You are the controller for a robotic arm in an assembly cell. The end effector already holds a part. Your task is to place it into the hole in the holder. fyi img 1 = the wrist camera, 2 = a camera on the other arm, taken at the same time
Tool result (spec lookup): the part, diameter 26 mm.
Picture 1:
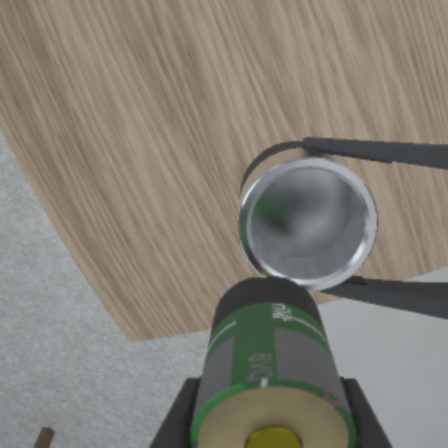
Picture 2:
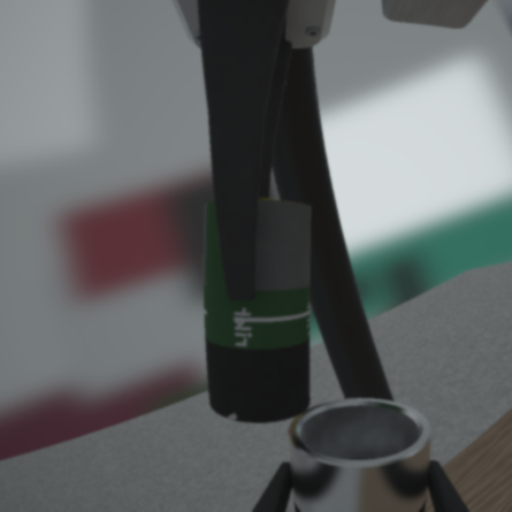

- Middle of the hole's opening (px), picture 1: (309, 227)
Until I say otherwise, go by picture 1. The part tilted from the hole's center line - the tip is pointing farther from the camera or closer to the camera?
Farther
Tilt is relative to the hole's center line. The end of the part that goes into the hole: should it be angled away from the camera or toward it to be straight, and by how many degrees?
Toward the camera, 2°
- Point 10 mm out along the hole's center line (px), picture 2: (359, 389)
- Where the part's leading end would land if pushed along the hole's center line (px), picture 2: (260, 412)
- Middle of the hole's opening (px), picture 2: (359, 426)
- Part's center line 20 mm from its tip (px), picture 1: (268, 360)
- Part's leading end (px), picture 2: (259, 402)
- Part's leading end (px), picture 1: (267, 323)
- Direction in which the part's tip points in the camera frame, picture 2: [-0.01, 1.00, -0.02]
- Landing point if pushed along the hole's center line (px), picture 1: (266, 317)
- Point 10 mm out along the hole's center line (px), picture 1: (314, 239)
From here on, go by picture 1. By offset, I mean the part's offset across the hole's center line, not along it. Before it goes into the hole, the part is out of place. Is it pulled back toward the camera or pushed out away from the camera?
Pushed out
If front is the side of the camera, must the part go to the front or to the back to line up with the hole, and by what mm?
To the front, 21 mm.
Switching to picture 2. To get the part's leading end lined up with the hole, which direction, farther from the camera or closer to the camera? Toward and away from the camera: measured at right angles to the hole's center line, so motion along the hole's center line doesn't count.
Closer
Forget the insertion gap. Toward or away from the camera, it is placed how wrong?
Too far away from the camera
